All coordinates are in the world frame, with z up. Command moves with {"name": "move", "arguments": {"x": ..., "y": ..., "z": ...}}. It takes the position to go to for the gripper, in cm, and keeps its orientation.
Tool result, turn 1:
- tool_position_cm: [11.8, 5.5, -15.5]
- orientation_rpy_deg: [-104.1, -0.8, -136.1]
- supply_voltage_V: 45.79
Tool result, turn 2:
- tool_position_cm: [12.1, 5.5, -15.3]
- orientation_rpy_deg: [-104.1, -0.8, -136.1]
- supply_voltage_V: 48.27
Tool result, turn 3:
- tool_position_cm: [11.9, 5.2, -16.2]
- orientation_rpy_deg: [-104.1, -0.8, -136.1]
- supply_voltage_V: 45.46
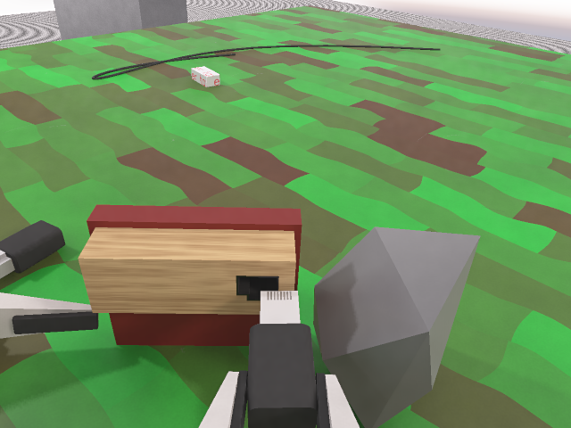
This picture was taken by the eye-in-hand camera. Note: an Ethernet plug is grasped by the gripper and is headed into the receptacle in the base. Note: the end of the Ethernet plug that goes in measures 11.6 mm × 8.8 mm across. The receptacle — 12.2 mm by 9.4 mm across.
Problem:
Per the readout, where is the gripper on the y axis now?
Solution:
5.2

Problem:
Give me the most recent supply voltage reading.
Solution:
45.46 V

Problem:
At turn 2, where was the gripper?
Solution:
[12.1, 5.5, -15.3]
